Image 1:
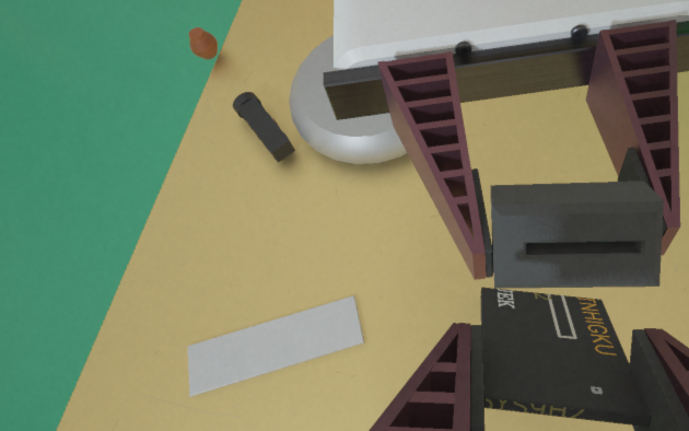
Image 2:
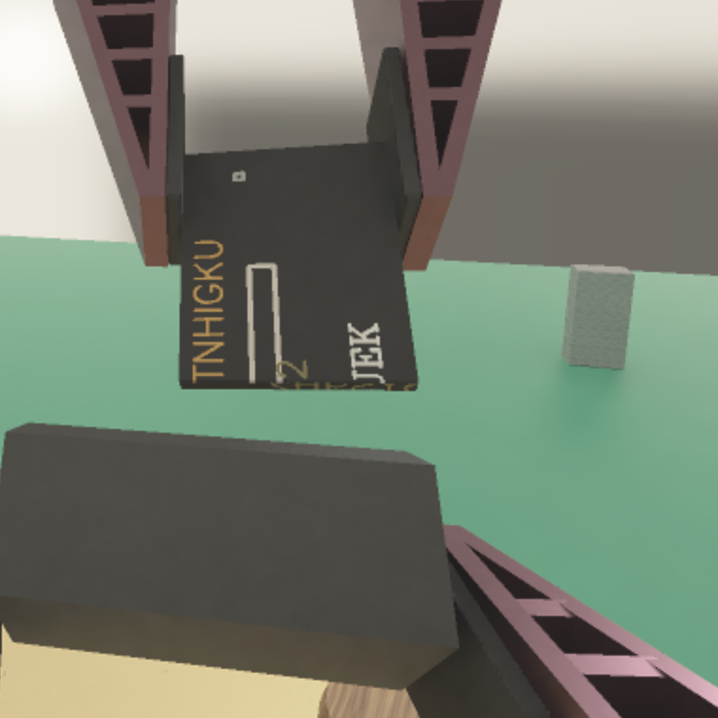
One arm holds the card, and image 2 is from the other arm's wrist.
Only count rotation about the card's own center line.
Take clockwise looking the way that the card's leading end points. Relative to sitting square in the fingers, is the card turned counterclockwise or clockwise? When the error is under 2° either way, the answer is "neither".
Clockwise
